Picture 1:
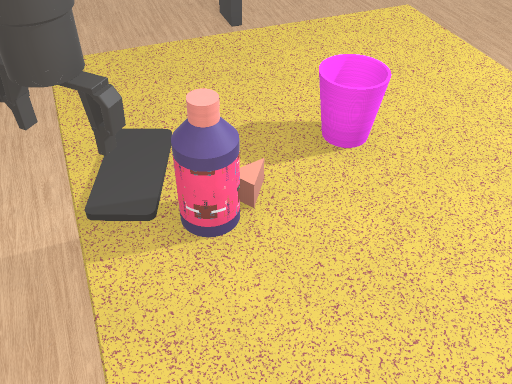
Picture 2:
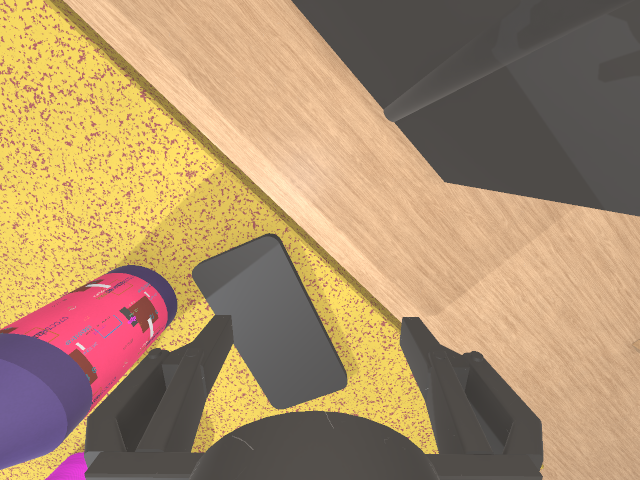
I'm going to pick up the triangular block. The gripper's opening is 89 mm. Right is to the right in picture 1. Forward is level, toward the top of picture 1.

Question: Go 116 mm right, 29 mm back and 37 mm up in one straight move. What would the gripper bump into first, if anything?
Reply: The bottle
